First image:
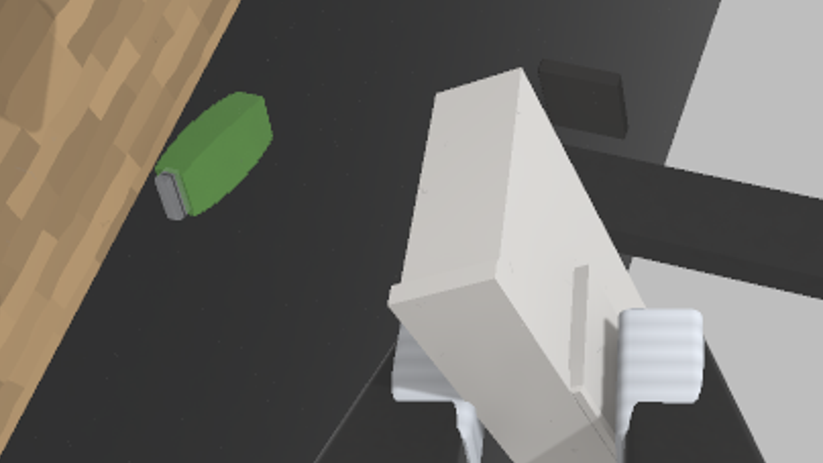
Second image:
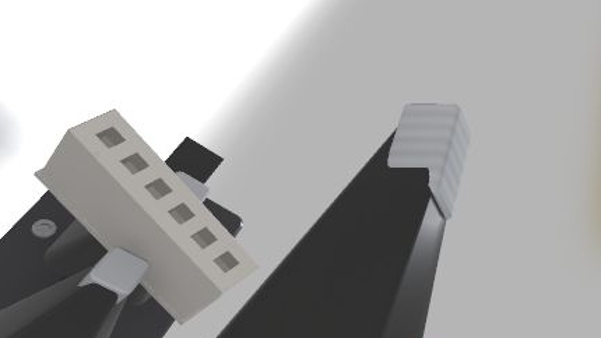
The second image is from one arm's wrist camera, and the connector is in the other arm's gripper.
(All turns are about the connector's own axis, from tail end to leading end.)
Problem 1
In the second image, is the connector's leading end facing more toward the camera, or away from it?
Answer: Toward

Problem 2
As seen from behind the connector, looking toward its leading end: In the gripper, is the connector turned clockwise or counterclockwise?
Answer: Counterclockwise

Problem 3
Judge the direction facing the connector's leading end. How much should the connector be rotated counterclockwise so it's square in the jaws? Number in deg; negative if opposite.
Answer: 20

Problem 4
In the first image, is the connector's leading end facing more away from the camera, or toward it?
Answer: Away
